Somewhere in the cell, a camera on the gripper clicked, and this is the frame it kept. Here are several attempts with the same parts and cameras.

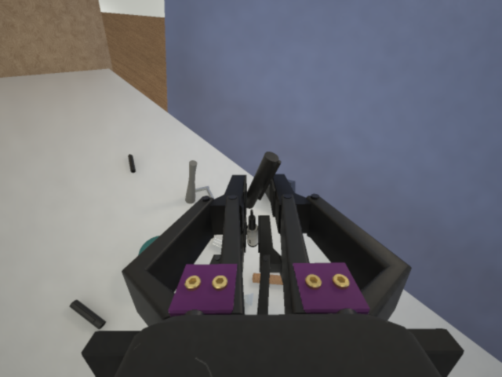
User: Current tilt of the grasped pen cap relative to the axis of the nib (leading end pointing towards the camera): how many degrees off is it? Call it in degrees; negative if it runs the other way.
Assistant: -1
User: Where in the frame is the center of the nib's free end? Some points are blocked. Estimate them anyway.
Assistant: (251, 210)

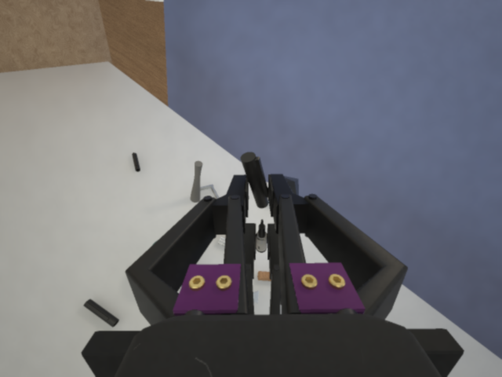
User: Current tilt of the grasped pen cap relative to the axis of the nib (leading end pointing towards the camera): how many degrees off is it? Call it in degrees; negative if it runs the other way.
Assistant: -1
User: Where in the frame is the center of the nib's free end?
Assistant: (262, 220)

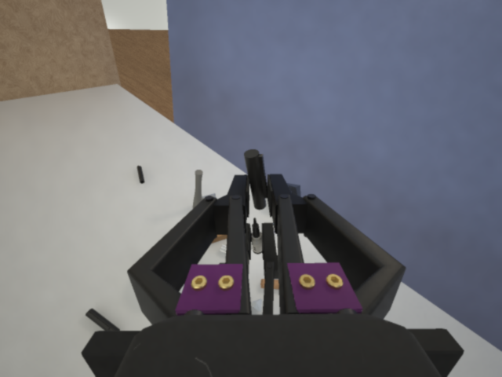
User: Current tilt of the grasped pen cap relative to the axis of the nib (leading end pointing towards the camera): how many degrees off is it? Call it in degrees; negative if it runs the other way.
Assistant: 2
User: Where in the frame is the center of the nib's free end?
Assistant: (254, 218)

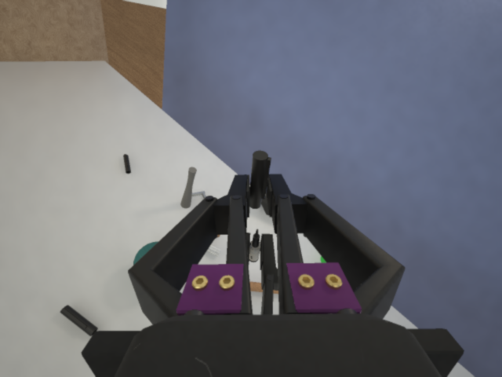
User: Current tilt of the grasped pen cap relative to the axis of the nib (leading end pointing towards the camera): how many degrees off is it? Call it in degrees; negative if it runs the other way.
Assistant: -1
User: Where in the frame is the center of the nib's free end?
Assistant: (257, 230)

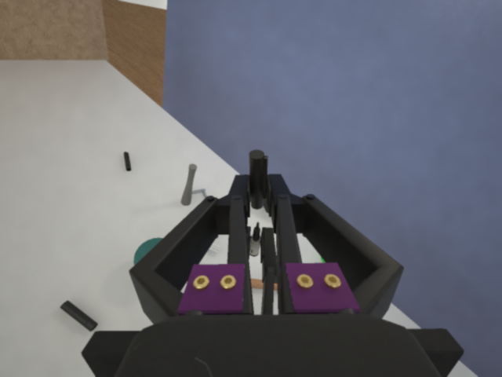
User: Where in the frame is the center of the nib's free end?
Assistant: (257, 222)

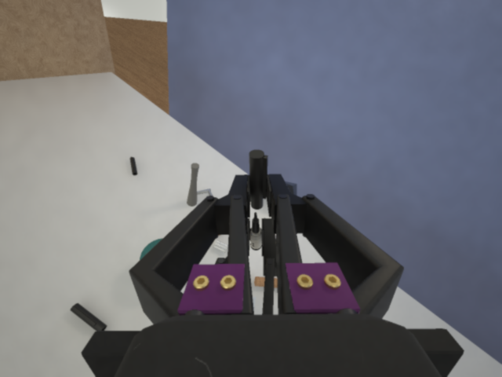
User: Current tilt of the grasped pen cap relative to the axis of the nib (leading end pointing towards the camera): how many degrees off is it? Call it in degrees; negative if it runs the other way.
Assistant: 0
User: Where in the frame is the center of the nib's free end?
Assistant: (255, 213)

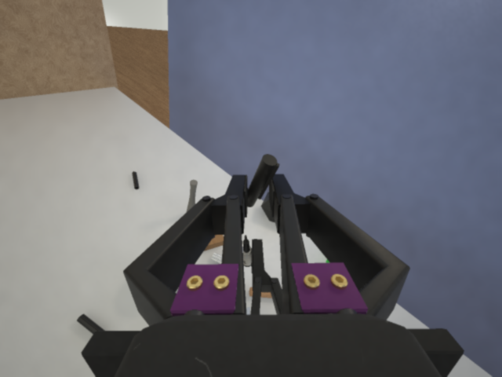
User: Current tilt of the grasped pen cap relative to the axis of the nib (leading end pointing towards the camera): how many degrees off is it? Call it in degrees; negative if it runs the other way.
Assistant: -10
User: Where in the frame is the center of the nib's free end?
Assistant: (245, 235)

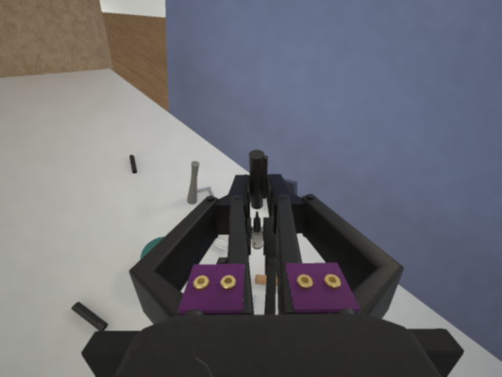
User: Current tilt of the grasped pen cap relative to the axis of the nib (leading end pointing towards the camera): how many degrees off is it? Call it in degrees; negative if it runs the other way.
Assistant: 0
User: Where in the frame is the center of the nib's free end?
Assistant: (257, 212)
